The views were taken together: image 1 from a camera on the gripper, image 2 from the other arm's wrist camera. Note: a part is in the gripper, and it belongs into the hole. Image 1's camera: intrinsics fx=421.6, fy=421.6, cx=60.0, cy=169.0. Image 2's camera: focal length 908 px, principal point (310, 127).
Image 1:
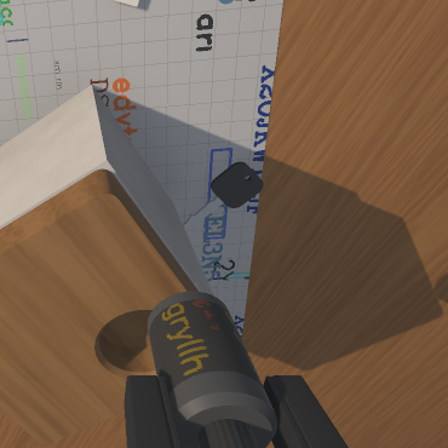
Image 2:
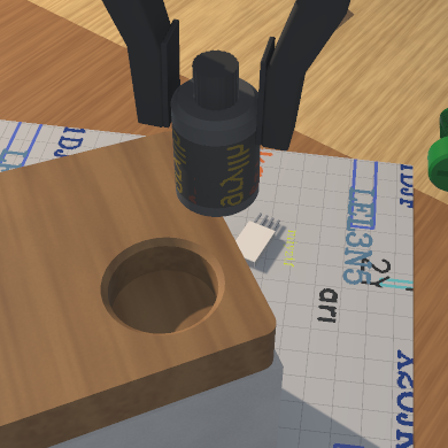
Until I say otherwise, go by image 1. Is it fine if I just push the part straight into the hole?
Not yet. Move the part 18 mm left and 25 mm to the far side. Then guide it straight in.

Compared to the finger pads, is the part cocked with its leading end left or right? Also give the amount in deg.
right, 2.2 deg

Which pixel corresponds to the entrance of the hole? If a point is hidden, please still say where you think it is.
(143, 346)

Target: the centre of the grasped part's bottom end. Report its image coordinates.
(187, 319)

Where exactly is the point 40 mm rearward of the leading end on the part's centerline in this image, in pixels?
(225, 439)

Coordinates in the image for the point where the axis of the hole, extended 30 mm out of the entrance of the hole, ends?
(157, 420)

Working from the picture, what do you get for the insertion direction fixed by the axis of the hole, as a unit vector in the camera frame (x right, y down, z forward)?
[0.02, -0.43, 0.90]

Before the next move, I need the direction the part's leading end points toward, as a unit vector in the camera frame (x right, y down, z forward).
[0.04, -0.41, 0.91]

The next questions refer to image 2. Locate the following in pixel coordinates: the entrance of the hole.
(163, 283)

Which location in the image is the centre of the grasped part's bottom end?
(217, 191)

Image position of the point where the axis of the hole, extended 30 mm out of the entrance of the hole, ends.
(159, 218)

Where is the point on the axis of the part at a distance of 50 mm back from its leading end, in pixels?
(215, 67)

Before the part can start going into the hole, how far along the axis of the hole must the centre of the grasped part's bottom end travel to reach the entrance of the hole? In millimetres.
15 mm

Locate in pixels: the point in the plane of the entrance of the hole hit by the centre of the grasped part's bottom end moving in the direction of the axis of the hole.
(217, 221)

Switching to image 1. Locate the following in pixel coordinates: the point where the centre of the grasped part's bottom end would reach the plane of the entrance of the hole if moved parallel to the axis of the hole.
(177, 288)
